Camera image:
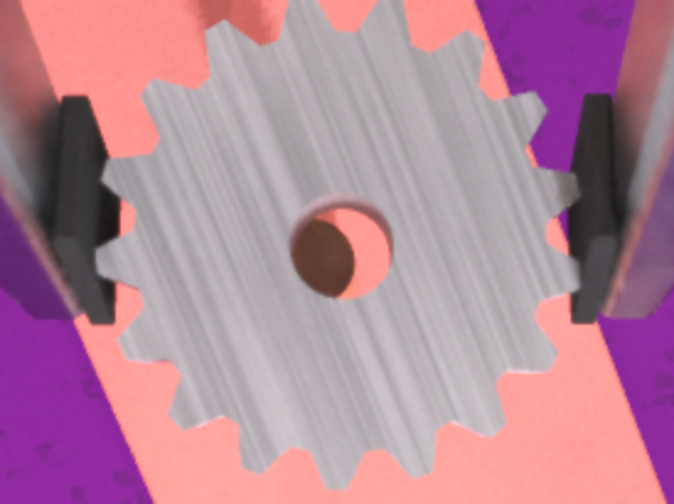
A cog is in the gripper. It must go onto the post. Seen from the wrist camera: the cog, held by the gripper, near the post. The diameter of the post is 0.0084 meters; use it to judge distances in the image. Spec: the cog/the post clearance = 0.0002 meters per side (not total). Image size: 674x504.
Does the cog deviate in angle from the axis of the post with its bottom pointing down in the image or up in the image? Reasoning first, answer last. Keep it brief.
Bottom at (341, 258)
10 mm back along its center line: (341, 247)
If it were straight, that would be at (340, 251)
The difference has a component of 3.8 px up in the image
At about 11.92 px/mm, that's 3.8 / 11.92 = 0.3 mm
Its top leans asin(0.3 / 10) = 2° that way, so its bottom points down in the image
So: down
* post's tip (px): (312, 262)
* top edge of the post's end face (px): (312, 218)
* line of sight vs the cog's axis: 5°
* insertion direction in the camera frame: [-0.03, -0.16, 0.99]
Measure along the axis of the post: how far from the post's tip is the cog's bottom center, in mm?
Can't tell exactly when looking along the axis: about 0 to 16 mm. A look from the side would settle it.
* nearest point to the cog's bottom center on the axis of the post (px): (309, 256)
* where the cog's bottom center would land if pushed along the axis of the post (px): (342, 264)
